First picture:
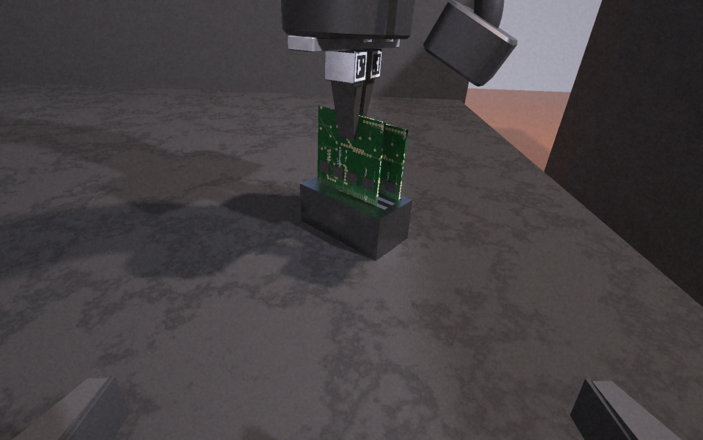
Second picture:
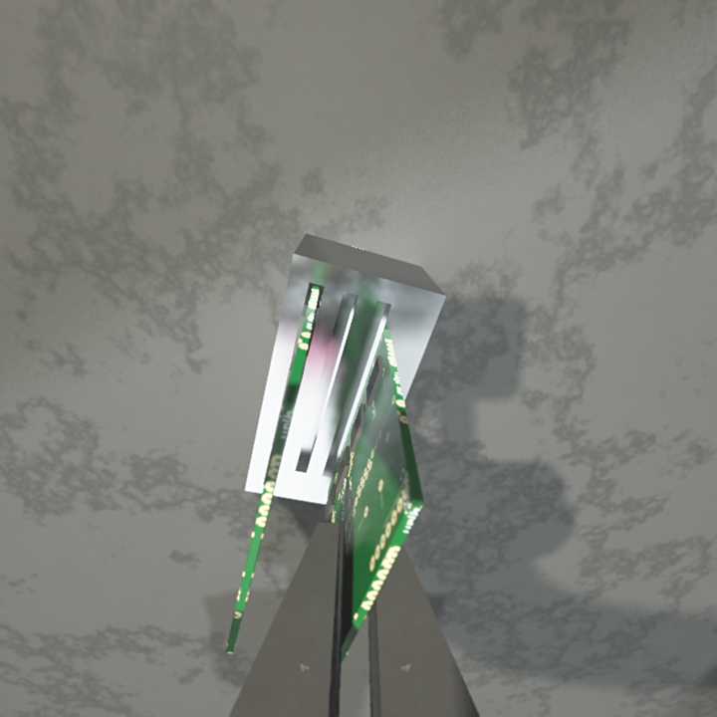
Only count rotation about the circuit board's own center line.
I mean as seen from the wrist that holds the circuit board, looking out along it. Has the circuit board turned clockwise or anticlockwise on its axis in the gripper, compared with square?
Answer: clockwise

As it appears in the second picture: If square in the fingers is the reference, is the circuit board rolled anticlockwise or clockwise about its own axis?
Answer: clockwise

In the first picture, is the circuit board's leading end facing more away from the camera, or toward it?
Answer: away
